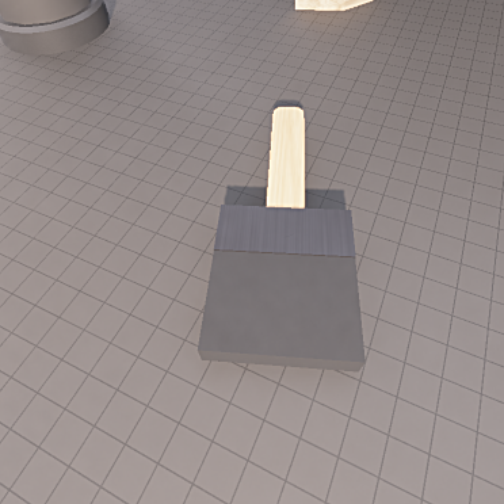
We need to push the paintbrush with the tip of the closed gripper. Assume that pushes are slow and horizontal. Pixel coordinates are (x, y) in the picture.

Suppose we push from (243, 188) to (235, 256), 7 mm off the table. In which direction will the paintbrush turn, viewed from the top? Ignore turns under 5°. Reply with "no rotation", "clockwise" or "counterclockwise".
counterclockwise
